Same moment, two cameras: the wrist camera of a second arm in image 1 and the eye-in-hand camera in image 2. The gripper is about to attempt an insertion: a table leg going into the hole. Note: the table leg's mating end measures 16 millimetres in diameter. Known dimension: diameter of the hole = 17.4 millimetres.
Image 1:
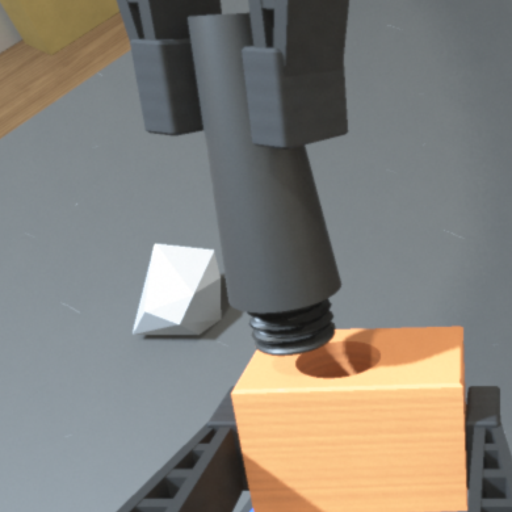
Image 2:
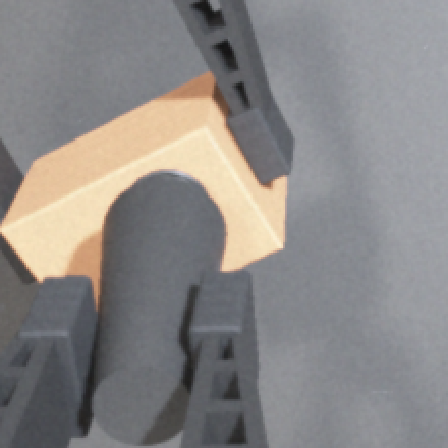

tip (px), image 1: (296, 339)
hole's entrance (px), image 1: (338, 358)
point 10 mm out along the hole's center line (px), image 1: (333, 314)
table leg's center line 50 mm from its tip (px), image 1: (240, 70)
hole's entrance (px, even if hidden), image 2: (154, 226)
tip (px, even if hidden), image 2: (168, 207)
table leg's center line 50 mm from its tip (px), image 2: (147, 368)
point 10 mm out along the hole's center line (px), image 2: (148, 253)
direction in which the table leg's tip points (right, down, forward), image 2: [-0.10, -0.44, 0.89]
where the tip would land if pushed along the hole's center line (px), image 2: (172, 190)
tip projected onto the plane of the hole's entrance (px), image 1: (300, 370)
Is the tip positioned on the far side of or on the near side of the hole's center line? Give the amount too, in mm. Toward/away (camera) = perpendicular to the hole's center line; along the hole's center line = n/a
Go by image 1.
near side, 3.1 mm
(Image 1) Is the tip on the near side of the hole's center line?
yes
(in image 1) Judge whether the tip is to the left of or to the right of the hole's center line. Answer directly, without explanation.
left
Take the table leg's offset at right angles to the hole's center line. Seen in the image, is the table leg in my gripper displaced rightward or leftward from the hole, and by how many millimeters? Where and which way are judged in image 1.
Leftward, 7.7 mm
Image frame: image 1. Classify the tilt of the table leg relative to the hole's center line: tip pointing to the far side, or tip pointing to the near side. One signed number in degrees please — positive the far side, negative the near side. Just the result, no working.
-1.1
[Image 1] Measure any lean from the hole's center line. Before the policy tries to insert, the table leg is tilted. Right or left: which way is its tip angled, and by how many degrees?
Right, 3.2 degrees
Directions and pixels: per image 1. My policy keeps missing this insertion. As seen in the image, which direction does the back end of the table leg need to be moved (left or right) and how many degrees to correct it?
Right, 3.2 degrees
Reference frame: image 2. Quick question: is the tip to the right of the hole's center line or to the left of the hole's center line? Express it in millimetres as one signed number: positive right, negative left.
1.6
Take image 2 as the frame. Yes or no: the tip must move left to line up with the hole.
yes
